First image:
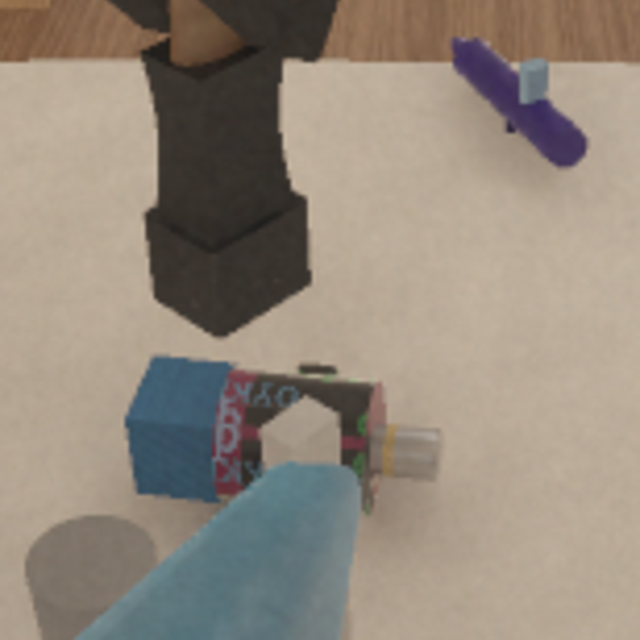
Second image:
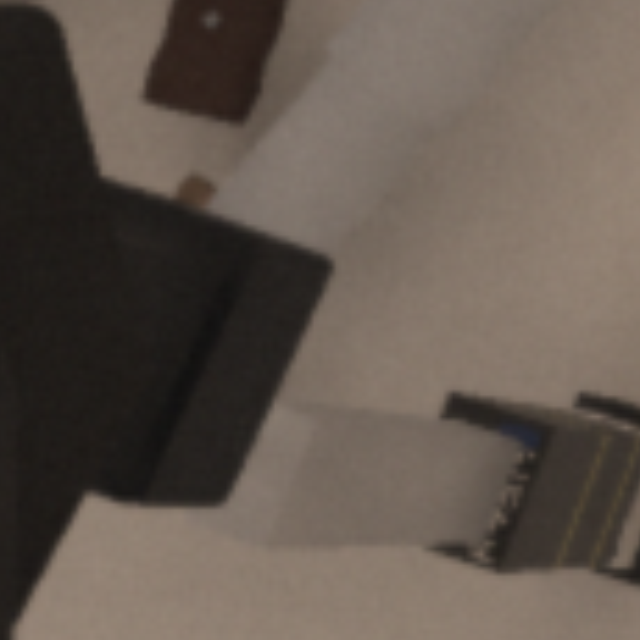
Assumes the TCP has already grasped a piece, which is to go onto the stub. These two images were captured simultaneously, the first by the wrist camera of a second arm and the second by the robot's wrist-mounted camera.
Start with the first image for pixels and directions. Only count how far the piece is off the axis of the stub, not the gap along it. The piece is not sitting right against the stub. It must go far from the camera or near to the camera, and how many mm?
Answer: Far from the camera, by 3.0 mm.
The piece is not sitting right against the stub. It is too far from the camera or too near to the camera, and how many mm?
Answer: Too near to the camera, by 3.0 mm.
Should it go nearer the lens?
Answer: No
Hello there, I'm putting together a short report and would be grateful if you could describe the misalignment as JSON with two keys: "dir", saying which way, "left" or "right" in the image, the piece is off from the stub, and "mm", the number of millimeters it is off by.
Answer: {"dir": "left", "mm": 5.9}
